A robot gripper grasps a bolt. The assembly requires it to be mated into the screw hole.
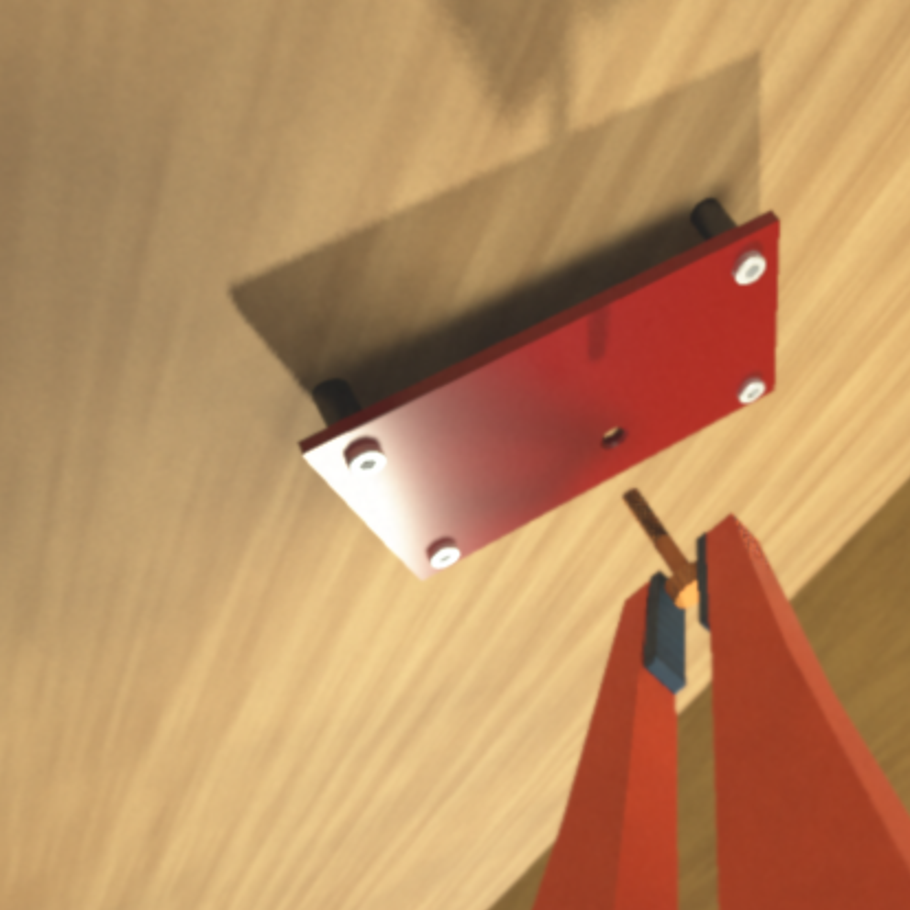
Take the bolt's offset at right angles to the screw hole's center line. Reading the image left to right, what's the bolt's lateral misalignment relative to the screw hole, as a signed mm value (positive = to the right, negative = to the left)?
-2.7 mm

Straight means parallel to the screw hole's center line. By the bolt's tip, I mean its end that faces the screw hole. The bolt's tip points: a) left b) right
a

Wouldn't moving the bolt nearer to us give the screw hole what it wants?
No

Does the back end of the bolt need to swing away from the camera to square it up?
Yes

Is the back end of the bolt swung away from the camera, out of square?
No

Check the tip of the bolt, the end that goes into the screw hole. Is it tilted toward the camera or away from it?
Away from it
